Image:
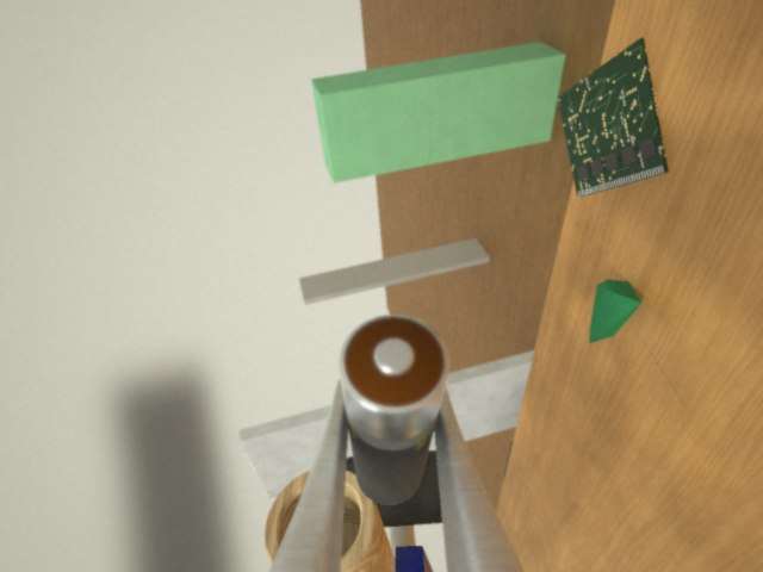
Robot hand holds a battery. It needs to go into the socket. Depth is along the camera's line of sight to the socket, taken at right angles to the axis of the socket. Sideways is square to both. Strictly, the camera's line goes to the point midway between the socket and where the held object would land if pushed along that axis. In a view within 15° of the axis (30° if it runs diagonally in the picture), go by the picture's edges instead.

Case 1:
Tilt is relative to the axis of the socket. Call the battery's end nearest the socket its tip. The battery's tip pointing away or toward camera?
away
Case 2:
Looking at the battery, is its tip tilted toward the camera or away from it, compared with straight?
away
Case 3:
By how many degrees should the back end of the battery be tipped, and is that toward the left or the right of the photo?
3°, toward the left.
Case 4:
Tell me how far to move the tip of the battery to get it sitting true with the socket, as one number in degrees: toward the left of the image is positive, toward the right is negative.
-3°
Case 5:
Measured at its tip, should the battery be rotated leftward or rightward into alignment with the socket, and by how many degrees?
Rightward, 3°
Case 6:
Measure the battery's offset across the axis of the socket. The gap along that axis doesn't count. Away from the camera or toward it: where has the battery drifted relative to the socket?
Away from it
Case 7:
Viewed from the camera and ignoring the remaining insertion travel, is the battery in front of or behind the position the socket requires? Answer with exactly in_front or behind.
behind
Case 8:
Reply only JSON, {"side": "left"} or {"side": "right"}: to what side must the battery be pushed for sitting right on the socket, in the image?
{"side": "left"}
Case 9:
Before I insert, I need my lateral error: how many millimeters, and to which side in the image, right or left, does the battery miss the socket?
17.1 mm, right
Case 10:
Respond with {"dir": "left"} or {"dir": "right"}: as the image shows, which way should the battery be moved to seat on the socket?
{"dir": "left"}
